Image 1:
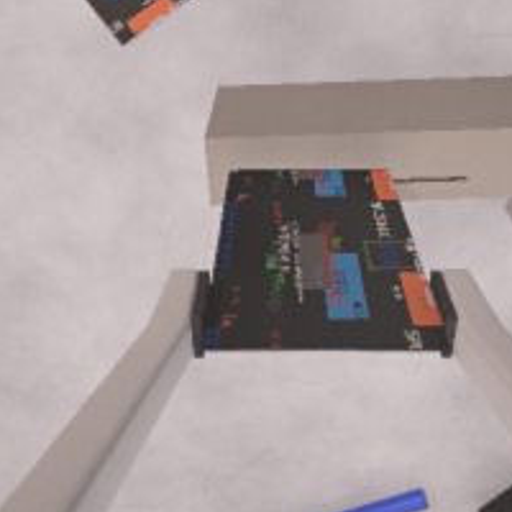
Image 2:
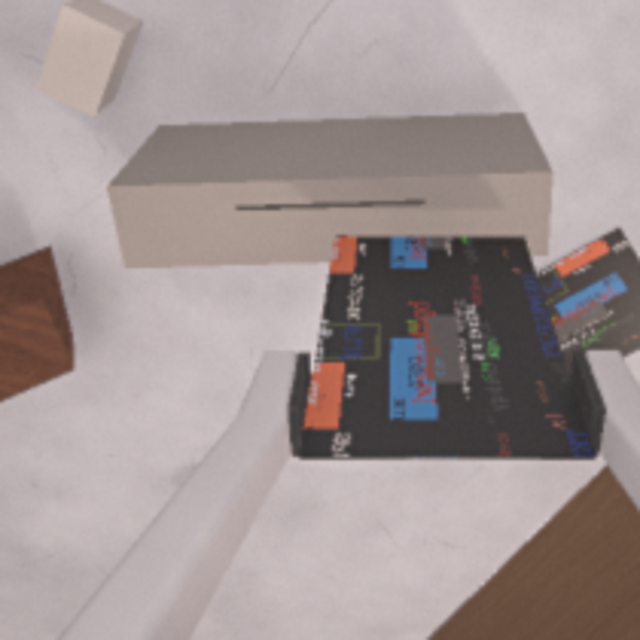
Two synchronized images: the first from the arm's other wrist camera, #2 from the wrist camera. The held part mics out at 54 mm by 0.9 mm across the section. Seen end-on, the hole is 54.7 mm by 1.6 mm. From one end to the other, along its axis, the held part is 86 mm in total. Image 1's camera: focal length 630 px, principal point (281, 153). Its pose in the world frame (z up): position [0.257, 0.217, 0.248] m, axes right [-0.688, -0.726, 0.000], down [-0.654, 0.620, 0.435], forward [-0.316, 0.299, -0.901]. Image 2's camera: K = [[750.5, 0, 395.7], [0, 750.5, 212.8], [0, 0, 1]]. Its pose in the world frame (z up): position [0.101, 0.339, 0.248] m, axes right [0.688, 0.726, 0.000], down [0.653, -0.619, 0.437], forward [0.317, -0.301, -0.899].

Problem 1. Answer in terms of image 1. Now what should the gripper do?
Turn the held part 2° anticlockwise, as seen from its back end. Move the held part 26.1 mm to the right and 13.4 mm further from the camera. Then slide it straight in.
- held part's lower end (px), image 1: (309, 170)
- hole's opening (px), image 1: (389, 181)
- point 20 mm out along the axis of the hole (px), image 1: (398, 210)
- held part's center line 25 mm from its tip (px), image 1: (312, 207)
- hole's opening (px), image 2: (330, 205)
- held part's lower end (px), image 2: (429, 236)
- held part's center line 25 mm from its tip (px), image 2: (433, 282)
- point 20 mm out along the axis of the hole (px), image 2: (324, 237)
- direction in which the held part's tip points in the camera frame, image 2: [0.00, -0.44, 0.90]
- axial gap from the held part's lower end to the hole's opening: 5.6 mm
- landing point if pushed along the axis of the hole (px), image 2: (428, 227)
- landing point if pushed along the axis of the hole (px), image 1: (308, 163)
